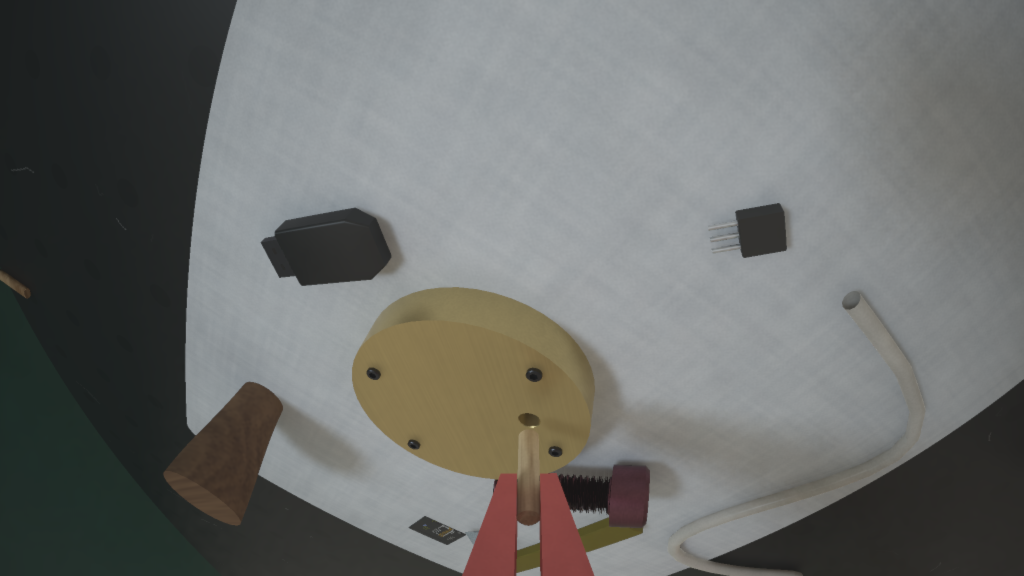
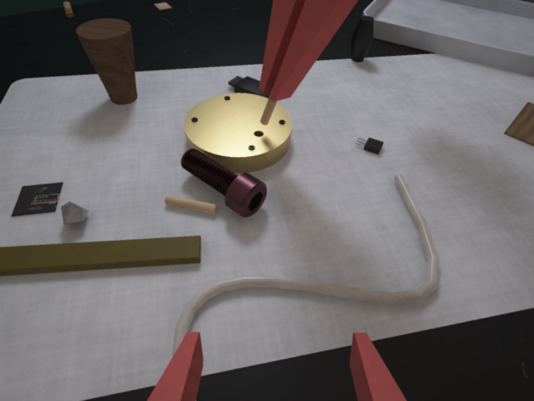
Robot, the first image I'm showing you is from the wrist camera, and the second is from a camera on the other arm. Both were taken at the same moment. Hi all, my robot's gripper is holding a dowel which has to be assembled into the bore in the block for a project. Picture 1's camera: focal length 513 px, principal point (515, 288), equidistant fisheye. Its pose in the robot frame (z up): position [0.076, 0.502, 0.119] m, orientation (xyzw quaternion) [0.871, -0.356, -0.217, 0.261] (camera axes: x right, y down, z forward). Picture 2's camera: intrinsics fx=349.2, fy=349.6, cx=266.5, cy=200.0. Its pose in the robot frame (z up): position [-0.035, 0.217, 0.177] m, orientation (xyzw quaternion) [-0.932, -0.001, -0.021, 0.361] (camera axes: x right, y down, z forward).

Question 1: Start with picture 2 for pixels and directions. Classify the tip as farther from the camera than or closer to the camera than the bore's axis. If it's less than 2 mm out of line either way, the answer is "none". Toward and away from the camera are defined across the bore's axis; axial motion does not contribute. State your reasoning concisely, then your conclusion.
Picture 2: tip at (263, 123), bore at (258, 133)
Picture 1: tip at (528, 435), bore at (529, 420)
Let g be the gap along the axis, d the offset away from picture 2's camera, and s the offset to the right in picture 2
s ≈ 3.4 mm
In picture 2 it looks 7.5 mm out along the axis: 0.8 g + 0.6 d = 7.5
In picture 1 it looks 4.4 mm out along the axis: 0.8 g - 0.35 d - 0.48 s = 4.4
Solving: g = 8.2 mm, d = 1.5 mm
Answer: none
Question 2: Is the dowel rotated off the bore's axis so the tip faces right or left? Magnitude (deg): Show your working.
Tip at (263, 123)
10 mm back along its center line: (268, 111)
If it were straight, that would be at (264, 111)
The difference has a component of 4.1 px right
At about 1.44 px/mm, that's 4.1 / 1.44 = 2.8 mm
Its rear end leans asin(2.8 / 10) = 16° that way, so its tip points left
Answer: 16 degrees left
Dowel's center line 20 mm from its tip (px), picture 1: (528, 482)
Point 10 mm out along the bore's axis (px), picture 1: (523, 445)
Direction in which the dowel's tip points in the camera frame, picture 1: [0.02, -0.42, 0.91]
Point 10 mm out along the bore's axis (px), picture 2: (258, 122)
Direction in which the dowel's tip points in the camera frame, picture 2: [-0.32, 0.66, 0.67]
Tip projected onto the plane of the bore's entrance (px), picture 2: (263, 132)
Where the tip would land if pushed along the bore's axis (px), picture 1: (533, 414)
